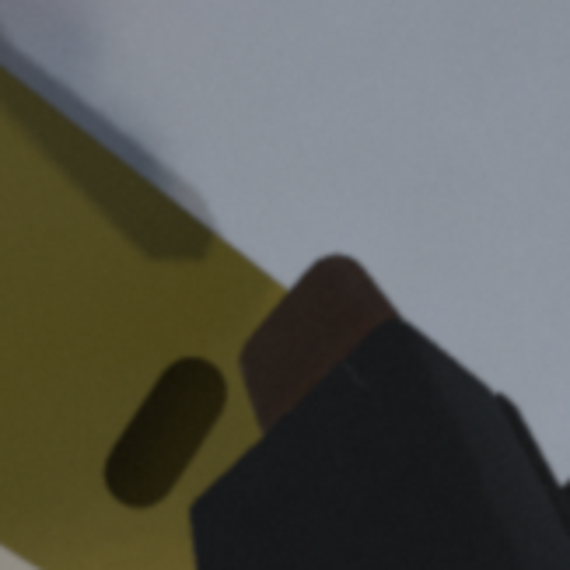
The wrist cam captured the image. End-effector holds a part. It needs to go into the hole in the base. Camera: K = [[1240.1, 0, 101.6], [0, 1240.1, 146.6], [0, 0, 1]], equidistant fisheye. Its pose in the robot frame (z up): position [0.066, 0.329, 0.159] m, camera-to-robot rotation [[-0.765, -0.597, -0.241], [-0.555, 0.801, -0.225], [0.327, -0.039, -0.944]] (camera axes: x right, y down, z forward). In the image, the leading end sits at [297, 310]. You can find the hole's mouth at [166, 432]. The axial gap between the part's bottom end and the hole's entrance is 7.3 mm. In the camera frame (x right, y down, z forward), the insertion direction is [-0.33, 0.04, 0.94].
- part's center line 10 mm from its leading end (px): [316, 346]
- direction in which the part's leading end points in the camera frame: [-0.02, -0.19, 0.98]
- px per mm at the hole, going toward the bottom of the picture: 10.3
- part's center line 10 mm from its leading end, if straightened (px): [351, 319]
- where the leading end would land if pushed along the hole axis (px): [262, 304]
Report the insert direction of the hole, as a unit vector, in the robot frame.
[0.00, 0.00, -1.00]
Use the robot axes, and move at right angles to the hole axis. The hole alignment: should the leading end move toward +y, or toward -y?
+y
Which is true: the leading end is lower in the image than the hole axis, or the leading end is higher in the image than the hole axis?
higher
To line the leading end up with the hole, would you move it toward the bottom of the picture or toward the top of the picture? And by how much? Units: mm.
down, 15 mm
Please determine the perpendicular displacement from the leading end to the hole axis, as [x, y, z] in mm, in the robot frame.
[1.1, 15.8, 0.0]
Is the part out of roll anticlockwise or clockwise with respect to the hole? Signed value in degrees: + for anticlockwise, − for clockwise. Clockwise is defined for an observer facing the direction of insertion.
0
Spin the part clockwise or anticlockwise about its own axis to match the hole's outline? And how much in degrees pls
0 deg
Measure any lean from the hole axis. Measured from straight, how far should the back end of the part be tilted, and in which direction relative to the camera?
13°, away from the camera
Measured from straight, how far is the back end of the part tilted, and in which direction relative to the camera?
13°, toward the camera
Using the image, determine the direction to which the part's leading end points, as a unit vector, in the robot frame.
[-0.11, -0.36, -0.93]
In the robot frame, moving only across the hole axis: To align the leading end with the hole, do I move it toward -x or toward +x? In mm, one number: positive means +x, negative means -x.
1
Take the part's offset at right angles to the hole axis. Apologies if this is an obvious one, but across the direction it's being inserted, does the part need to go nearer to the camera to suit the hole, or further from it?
nearer
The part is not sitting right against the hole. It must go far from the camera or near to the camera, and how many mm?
Near to the camera, by 6 mm.
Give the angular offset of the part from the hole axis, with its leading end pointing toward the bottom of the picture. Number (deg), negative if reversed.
-18
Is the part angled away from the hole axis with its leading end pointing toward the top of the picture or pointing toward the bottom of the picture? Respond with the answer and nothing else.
up
